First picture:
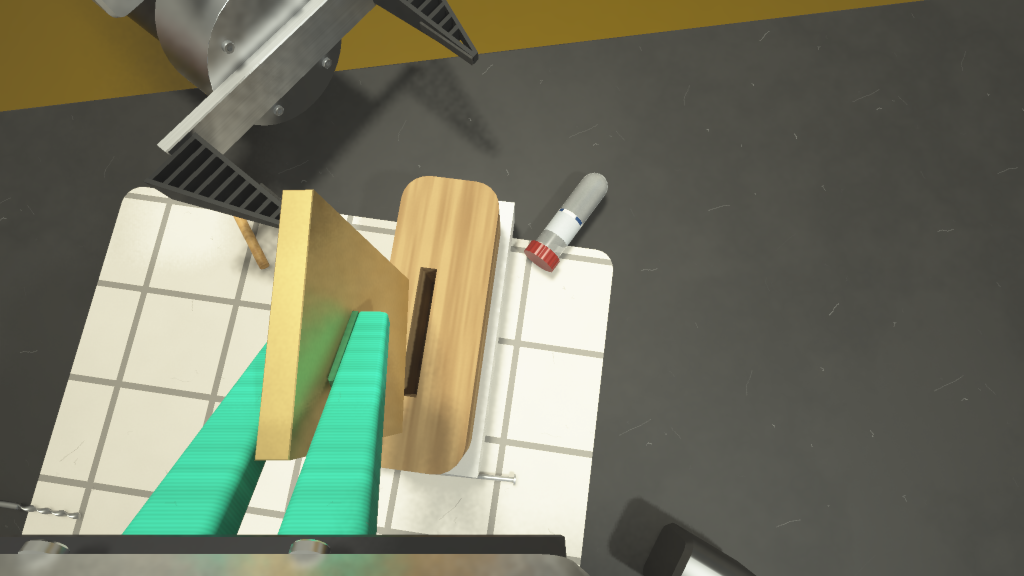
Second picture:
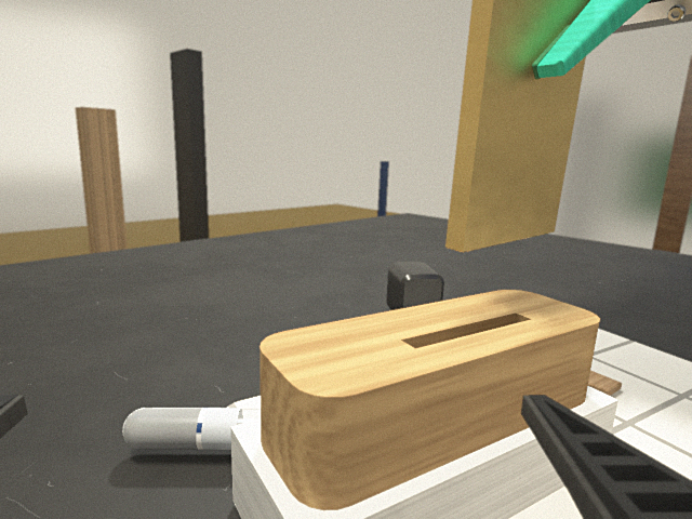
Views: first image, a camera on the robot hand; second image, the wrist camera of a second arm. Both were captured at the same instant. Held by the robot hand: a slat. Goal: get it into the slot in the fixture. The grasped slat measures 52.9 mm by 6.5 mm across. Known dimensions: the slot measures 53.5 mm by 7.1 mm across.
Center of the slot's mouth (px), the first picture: [418, 330]
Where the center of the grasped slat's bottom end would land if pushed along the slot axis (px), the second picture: [494, 323]
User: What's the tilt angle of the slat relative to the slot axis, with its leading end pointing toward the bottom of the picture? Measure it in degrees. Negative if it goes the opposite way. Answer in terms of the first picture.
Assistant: 2
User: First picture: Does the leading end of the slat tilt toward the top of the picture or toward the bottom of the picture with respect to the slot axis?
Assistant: Down
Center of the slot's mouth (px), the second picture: [470, 328]
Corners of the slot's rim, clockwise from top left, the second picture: [400, 339], [515, 312], [531, 319], [415, 348]
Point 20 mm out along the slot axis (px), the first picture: [408, 324]
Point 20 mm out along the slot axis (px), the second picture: [477, 270]
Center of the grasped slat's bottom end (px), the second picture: [504, 239]
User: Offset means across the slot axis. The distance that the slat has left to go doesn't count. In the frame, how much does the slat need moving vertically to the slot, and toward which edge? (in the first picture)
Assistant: 11.4 mm, toward the top edge
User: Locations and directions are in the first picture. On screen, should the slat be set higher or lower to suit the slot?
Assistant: higher
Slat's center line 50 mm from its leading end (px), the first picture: [340, 335]
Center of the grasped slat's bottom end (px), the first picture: [396, 353]
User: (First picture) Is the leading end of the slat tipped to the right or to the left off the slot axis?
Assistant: Right
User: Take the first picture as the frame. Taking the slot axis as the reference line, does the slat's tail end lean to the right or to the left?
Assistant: Left
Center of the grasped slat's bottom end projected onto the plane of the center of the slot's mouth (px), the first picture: [413, 358]
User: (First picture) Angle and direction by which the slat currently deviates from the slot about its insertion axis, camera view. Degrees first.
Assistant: 7° counterclockwise
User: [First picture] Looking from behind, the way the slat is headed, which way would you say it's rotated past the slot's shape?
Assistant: Counterclockwise.
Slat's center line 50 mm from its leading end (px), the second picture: [528, 76]
